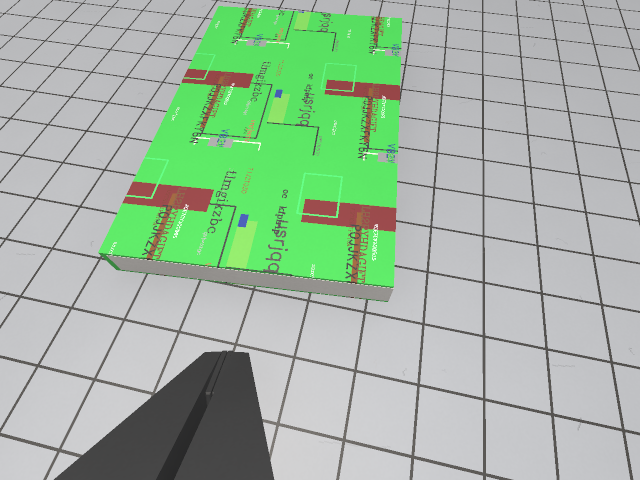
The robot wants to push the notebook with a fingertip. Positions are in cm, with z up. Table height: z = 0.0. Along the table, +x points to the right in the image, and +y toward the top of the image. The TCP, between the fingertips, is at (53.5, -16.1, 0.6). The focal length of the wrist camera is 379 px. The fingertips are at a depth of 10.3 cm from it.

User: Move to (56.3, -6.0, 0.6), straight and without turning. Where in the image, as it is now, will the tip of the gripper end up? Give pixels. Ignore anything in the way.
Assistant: (327, 105)

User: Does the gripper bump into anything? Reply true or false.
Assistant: true
